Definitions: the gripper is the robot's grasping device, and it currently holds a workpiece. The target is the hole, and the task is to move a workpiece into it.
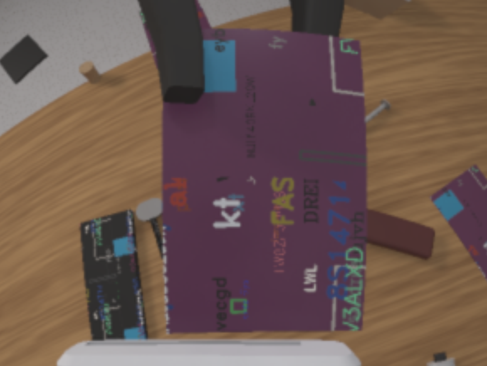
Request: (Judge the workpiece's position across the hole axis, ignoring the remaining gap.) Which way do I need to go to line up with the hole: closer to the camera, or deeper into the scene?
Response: Closer to the camera.
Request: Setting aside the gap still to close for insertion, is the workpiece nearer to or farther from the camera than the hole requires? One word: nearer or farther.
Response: farther
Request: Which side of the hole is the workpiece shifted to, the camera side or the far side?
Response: The far side, 7 mm.
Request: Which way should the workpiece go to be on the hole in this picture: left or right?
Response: left
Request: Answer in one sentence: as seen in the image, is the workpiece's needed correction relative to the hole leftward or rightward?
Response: Its needed correction is leftward.
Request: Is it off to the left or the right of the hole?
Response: right
